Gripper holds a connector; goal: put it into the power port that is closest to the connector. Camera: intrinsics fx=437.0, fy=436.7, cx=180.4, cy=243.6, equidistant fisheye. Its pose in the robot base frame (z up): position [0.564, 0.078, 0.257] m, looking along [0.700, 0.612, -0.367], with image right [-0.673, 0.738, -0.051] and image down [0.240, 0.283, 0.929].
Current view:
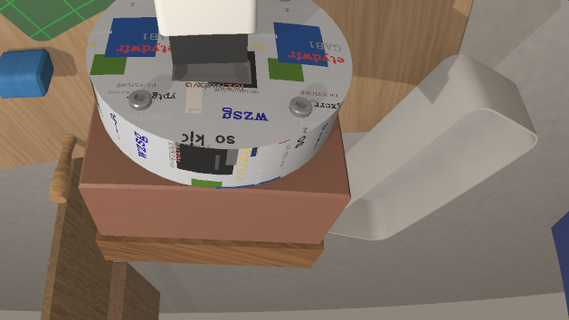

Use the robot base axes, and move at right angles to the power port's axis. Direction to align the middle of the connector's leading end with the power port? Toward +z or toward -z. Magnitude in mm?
+z, 2.1 mm
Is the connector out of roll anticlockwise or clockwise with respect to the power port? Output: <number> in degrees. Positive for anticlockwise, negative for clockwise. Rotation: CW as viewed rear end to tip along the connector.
1
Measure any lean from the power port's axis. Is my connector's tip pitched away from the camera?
No.
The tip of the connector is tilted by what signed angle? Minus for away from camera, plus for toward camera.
+6°
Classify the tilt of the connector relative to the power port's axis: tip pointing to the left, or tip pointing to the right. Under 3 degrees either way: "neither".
Right
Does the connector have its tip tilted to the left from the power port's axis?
No
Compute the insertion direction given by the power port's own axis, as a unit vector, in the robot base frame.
[0.73, 0.69, 0.00]
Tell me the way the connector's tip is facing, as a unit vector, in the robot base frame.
[0.67, 0.74, 0.11]
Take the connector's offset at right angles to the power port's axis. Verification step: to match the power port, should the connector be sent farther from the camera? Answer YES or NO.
NO
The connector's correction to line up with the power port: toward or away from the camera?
Toward
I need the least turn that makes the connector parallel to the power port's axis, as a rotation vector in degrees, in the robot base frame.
[-4, 4, -4]
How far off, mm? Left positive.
0.8 mm
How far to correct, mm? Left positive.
-0.8 mm
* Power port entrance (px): (211, 63)
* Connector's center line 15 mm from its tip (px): (207, 10)
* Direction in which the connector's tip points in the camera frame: [0.09, 0.47, 0.88]
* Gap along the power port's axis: 4.0 mm
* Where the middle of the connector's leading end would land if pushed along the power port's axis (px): (209, 59)
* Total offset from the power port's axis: 2.3 mm
